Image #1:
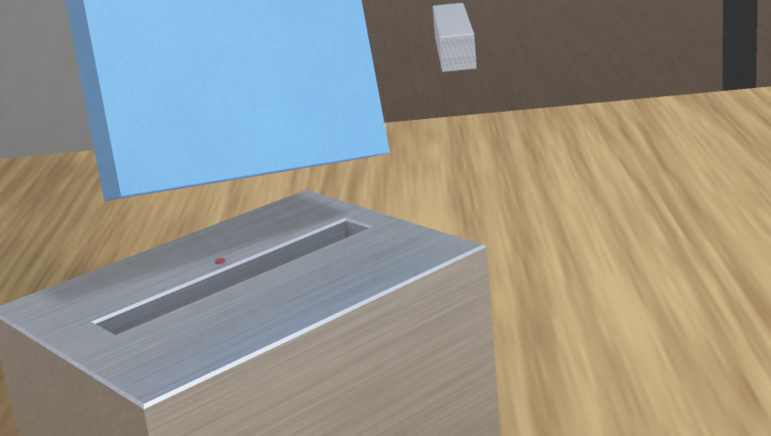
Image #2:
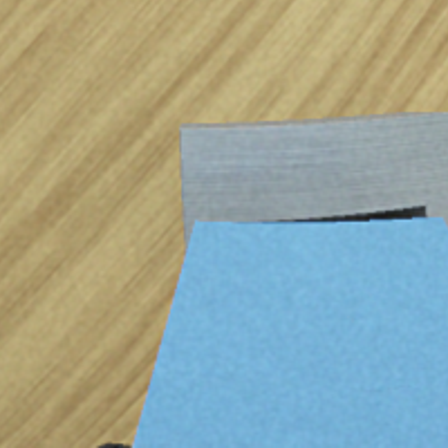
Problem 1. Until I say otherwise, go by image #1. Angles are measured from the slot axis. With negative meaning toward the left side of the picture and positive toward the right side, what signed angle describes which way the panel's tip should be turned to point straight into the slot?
-2°
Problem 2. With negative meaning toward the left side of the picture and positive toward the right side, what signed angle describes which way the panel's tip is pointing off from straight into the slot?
+2°
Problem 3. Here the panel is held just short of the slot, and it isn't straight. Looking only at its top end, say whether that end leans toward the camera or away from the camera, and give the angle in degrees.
Away from the camera, 20°
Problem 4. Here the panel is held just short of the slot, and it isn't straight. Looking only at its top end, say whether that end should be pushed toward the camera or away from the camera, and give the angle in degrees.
Toward the camera, 20°
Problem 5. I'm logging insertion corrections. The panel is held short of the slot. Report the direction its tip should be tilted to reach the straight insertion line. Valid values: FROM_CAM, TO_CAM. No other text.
FROM_CAM
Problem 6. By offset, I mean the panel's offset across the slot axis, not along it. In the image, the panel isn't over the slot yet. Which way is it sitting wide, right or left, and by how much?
Right, 5.4 mm
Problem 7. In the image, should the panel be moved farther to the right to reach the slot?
No
